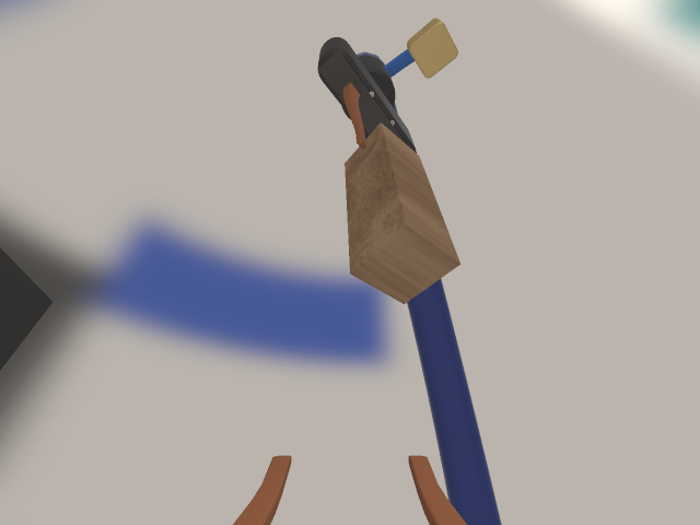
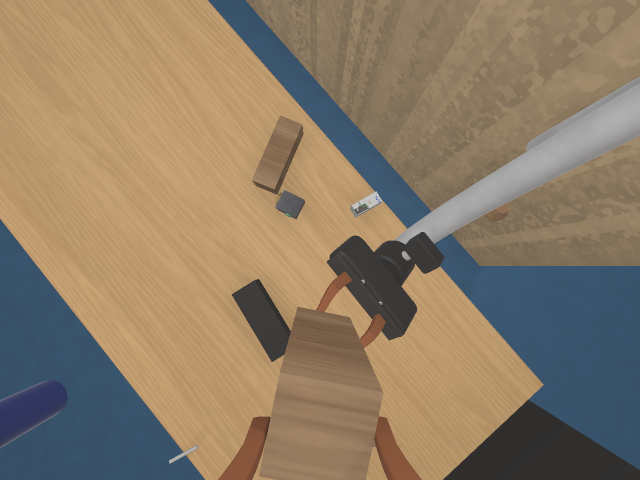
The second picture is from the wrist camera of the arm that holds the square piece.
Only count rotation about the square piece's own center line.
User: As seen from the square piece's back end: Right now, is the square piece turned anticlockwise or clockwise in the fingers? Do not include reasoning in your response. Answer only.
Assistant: clockwise

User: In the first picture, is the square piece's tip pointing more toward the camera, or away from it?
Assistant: toward

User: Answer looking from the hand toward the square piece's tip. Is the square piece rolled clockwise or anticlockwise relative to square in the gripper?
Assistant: clockwise

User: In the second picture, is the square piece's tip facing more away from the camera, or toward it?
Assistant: away
